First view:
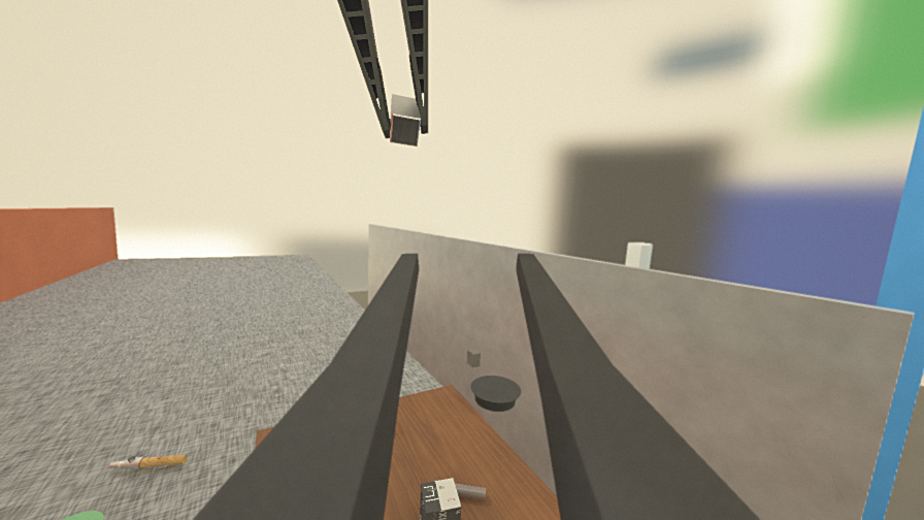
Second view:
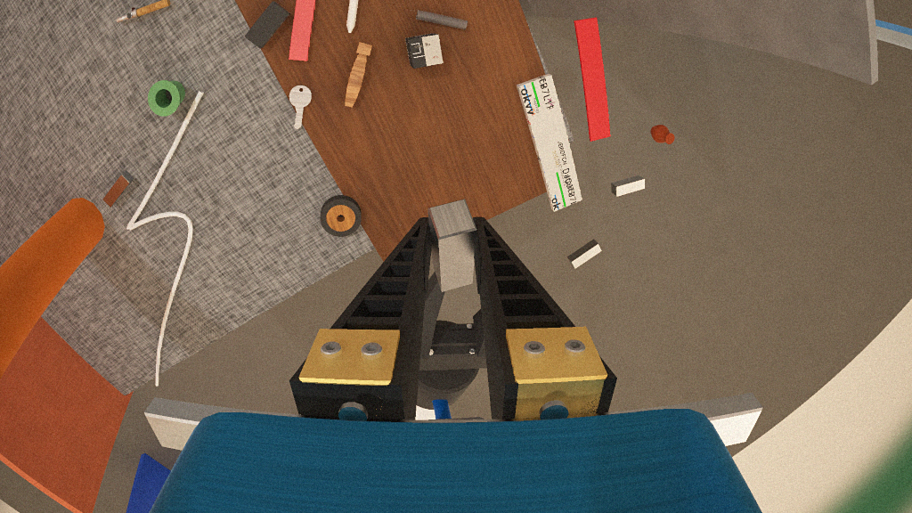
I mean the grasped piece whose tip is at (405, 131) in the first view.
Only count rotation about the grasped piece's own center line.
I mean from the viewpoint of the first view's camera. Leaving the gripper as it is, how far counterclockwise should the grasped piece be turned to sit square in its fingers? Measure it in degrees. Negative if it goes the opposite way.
17
